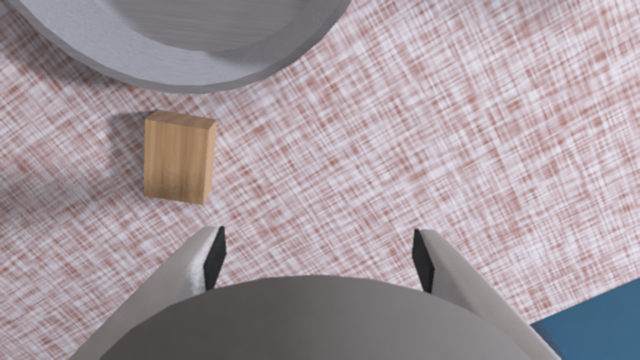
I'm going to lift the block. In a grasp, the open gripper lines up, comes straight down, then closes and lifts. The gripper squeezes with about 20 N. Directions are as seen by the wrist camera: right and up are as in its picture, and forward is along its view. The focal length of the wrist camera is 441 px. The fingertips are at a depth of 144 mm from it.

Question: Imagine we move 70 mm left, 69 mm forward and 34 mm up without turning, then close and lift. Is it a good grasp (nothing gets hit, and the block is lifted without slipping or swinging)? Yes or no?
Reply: Yes

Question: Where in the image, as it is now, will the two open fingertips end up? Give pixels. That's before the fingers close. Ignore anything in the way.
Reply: (111, 150) and (237, 152)
